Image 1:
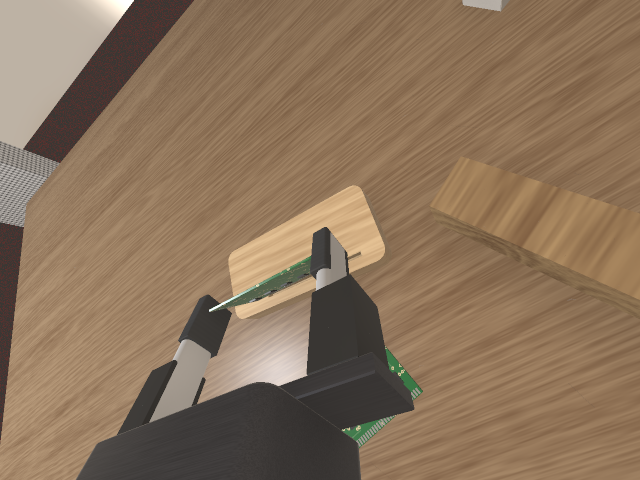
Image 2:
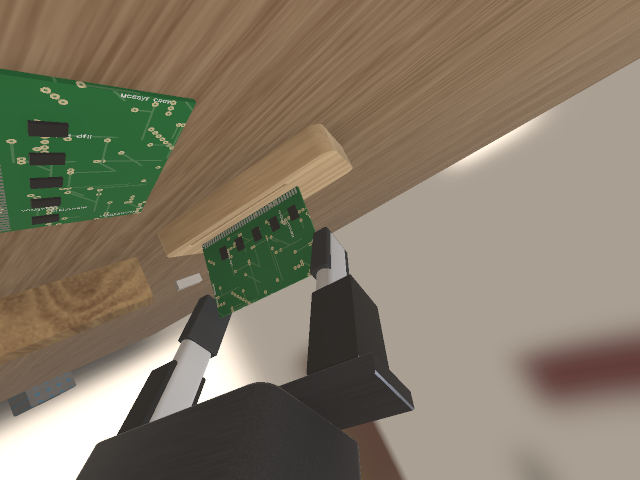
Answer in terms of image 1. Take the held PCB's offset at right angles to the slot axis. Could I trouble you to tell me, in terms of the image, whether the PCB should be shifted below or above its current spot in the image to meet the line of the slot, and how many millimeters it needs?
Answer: Above, 4 mm

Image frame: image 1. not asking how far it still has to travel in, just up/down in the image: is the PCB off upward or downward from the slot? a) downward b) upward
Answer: a

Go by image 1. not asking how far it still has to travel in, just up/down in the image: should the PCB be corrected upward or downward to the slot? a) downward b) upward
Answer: b

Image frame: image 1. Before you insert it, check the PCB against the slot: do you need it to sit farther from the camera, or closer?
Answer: Closer

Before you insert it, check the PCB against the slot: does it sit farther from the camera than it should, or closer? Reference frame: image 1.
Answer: Farther

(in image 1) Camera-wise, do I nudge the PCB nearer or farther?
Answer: nearer

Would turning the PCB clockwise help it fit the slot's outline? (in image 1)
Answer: Yes.

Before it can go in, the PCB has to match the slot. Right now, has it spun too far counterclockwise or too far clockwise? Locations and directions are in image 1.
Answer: counterclockwise

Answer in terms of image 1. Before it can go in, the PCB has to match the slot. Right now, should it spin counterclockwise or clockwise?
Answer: clockwise

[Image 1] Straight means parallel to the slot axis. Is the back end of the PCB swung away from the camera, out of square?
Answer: No

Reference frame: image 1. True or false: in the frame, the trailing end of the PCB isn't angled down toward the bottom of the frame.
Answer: False

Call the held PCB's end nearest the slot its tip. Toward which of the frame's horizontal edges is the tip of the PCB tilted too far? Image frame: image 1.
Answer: Toward the top edge
